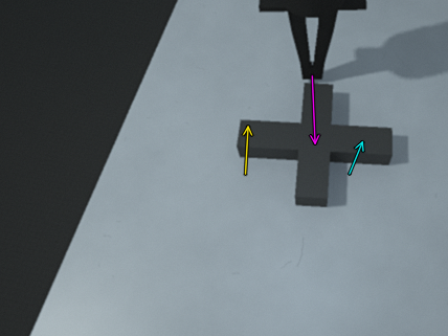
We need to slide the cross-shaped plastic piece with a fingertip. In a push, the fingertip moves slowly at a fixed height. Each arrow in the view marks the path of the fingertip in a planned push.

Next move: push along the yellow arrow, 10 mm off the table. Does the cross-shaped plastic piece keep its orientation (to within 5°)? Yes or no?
No

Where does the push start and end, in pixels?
From [245, 174] to [248, 126]
